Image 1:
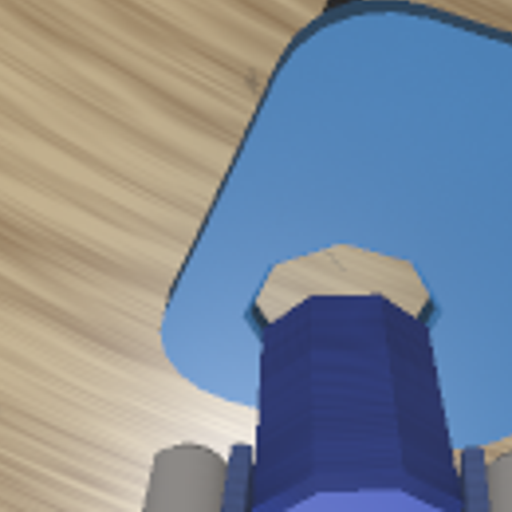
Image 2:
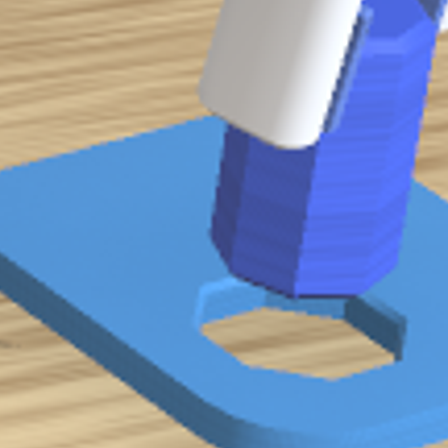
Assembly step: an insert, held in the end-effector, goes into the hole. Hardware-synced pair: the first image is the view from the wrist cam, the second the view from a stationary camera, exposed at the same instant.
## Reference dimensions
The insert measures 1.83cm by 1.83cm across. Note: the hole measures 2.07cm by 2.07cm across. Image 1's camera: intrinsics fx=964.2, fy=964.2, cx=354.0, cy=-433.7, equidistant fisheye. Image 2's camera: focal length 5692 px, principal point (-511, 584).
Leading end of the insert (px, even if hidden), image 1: (344, 345)
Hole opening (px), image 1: (343, 315)
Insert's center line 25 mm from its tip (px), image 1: (355, 501)
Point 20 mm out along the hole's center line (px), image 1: (350, 426)
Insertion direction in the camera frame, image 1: [-0.05, 0.08, 1.00]
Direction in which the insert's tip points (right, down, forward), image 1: [-0.05, 0.08, 1.00]
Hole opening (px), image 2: (300, 322)
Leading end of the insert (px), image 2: (301, 261)
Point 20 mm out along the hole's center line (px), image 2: (327, 155)
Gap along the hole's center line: 7.1 mm
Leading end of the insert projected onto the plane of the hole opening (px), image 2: (291, 319)
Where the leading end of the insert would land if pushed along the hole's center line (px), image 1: (342, 309)

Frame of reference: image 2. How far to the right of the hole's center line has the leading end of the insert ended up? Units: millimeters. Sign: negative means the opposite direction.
-0.9

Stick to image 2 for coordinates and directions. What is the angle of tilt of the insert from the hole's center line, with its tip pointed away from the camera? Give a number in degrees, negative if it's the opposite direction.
0
